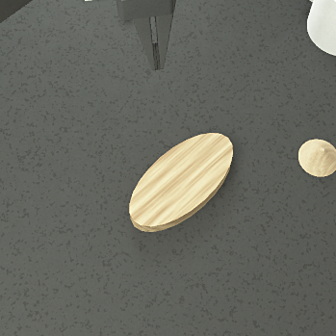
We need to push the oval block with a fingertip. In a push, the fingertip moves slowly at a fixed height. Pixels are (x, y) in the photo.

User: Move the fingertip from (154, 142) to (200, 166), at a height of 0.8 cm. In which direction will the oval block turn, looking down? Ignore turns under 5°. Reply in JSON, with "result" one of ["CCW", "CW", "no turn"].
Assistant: {"result": "CW"}
